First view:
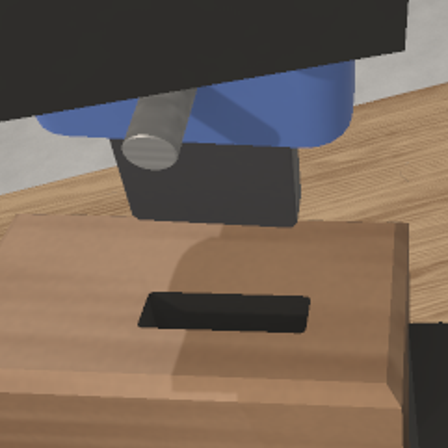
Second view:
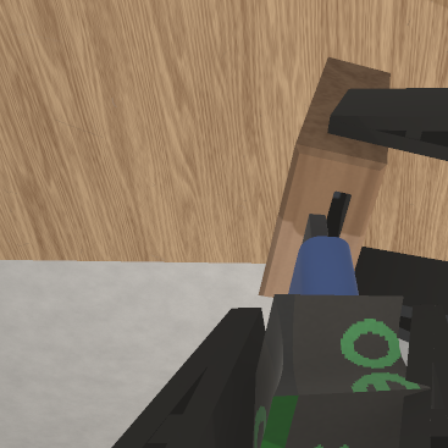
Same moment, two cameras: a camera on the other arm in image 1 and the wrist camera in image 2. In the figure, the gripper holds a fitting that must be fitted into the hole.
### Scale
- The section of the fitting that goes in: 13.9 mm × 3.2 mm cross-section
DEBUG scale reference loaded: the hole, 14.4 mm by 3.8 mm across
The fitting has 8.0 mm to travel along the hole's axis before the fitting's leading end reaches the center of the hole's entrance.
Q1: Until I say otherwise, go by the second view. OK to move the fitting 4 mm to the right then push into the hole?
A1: No. Swing the fitting's back end 11° to the left and 3° further from the camera, pivoting on its tip. Then make that move, and push it straight in.

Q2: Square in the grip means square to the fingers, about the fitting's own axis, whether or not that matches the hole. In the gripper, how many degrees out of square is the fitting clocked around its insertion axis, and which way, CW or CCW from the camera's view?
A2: 17° CW

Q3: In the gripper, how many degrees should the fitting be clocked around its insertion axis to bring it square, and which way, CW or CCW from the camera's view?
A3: 17° CCW

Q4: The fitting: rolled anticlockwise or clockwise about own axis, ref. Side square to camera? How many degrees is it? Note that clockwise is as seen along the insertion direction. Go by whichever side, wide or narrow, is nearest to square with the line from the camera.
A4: 15° clockwise

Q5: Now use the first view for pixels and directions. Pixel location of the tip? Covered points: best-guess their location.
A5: [218, 208]

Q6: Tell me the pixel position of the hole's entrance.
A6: [225, 311]

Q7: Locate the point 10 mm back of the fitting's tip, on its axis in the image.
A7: [204, 133]

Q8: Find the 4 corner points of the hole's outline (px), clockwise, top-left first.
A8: [149, 291], [311, 296], [305, 333], [136, 327]

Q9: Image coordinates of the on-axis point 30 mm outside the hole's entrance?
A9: [169, 14]

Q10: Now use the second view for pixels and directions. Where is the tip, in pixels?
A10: [310, 242]

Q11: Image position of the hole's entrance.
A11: [335, 220]

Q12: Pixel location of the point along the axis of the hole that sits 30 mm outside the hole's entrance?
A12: [315, 330]

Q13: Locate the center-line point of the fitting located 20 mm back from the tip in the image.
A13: [316, 315]

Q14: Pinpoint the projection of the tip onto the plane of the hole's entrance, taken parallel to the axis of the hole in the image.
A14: [315, 218]

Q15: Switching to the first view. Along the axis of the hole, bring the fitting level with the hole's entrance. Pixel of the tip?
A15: [230, 273]
